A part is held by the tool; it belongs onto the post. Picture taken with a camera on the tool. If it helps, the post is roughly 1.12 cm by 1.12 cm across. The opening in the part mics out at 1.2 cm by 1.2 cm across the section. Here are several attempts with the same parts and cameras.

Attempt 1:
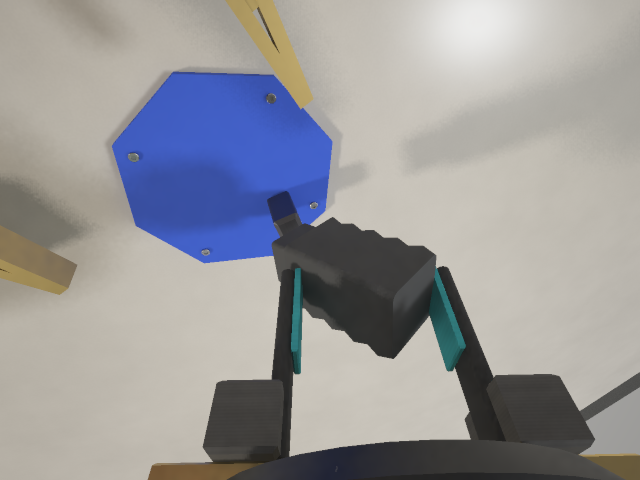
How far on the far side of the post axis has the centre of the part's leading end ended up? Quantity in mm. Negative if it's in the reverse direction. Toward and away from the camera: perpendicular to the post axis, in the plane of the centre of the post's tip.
-0.6

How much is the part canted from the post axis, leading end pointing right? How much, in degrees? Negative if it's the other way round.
-34

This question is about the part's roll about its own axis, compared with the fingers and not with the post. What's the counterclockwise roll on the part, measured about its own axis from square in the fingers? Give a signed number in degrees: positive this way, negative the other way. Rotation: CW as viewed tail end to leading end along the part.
7

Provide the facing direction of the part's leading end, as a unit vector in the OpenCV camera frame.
[-0.74, -0.29, 0.61]

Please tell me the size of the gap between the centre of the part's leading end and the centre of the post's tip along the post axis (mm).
15.6 mm

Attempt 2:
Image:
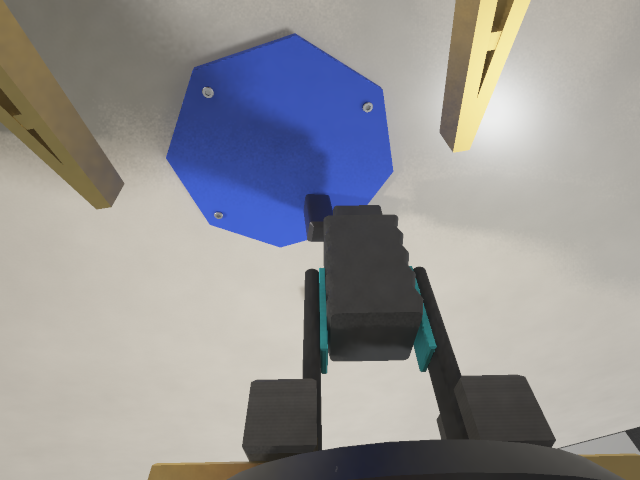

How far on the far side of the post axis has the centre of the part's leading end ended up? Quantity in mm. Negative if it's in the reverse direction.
-2.6

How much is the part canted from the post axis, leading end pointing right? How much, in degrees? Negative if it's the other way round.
6

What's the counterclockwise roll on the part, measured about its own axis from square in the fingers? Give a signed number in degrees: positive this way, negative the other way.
0

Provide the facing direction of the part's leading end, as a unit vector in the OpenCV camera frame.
[-0.01, -0.67, 0.74]

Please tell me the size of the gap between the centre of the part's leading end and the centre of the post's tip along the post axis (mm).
1.1 mm

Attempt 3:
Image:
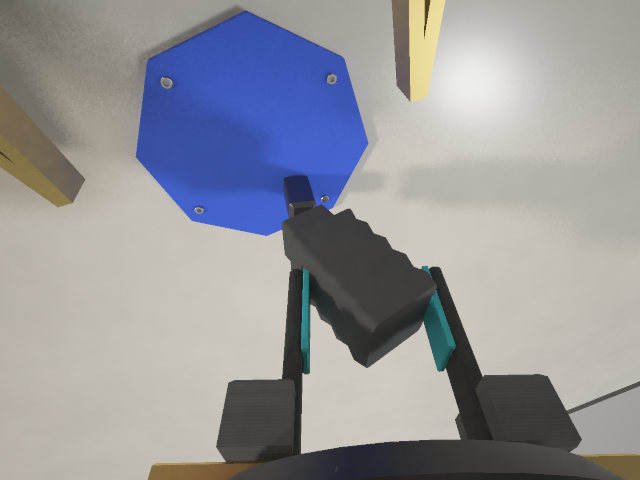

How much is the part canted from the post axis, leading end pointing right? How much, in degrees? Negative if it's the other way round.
-23

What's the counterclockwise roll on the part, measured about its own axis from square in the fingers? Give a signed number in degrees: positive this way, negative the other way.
-1

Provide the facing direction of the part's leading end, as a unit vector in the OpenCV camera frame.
[-0.58, -0.57, 0.58]

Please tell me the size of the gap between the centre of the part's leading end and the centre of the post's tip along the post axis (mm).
9.3 mm

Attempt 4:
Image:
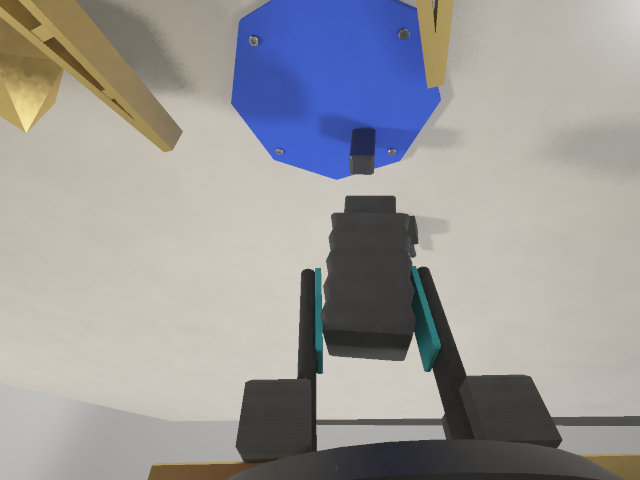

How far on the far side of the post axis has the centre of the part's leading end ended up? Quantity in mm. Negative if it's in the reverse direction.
-3.9

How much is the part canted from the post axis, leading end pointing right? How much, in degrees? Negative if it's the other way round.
-1

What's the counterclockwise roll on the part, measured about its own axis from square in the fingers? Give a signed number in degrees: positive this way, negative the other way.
6

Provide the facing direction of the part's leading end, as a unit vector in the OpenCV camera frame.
[0.10, -0.82, 0.56]

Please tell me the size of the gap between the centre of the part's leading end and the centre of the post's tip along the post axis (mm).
28.8 mm

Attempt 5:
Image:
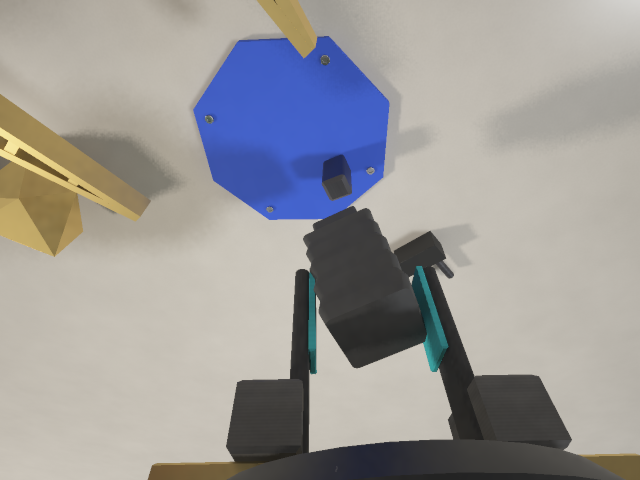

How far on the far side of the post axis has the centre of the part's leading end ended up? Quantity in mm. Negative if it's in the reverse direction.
6.8

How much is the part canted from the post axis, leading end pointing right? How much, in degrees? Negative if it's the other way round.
-12

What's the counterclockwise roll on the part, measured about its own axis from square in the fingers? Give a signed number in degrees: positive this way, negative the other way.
22

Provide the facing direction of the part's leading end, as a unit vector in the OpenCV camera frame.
[-0.16, -0.56, 0.81]

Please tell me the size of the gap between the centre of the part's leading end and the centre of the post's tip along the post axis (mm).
21.0 mm

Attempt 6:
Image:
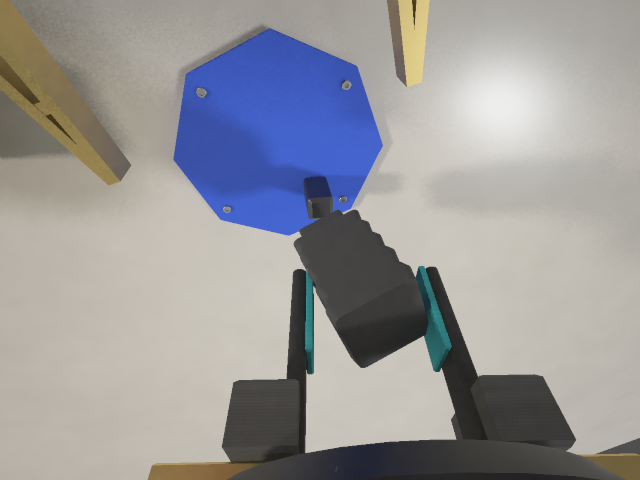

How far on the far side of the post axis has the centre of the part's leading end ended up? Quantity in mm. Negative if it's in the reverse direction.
3.0

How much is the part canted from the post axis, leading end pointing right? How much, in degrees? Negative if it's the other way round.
-11

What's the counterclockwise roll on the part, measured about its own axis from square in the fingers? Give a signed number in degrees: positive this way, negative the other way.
21

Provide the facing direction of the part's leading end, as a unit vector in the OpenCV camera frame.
[-0.30, -0.50, 0.81]

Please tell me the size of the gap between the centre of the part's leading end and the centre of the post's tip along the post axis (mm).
15.0 mm

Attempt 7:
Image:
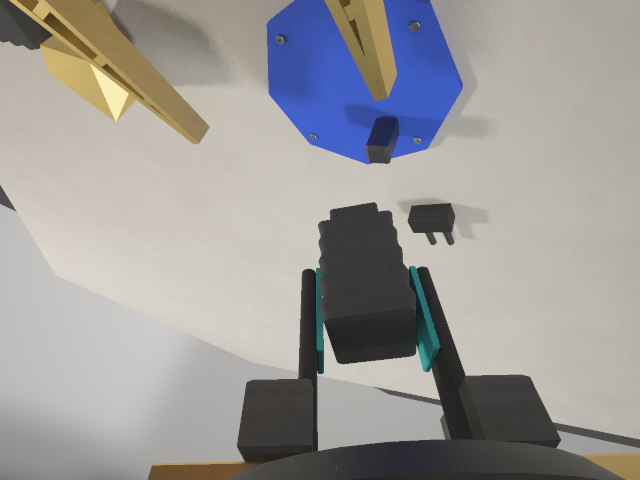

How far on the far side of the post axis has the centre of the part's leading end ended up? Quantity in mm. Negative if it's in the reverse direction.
-4.3

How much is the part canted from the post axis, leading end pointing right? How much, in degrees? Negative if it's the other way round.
-17

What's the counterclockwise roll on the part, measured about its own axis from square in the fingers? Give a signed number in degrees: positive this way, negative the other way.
11

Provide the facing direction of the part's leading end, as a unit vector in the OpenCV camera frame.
[-0.01, -0.67, 0.74]

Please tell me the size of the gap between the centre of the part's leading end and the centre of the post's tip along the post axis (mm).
40.8 mm

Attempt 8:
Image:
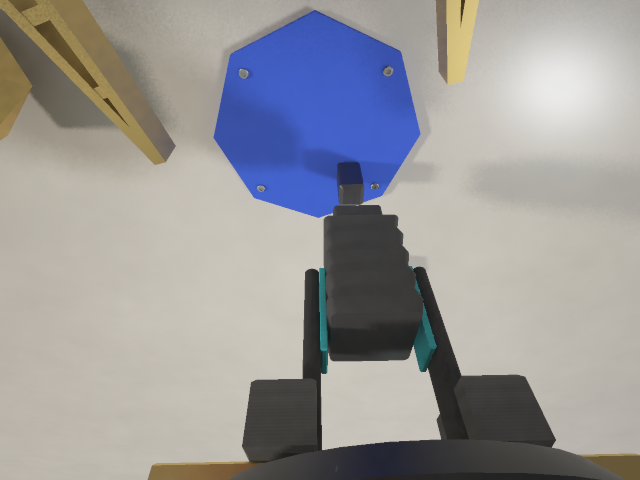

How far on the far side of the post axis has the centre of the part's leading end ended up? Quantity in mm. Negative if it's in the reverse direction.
0.0

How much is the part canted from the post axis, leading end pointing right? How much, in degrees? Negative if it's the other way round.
0

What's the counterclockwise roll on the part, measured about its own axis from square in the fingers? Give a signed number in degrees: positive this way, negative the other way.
0

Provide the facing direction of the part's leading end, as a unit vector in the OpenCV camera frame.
[-0.01, -0.67, 0.74]

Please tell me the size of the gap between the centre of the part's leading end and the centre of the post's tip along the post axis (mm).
18.7 mm
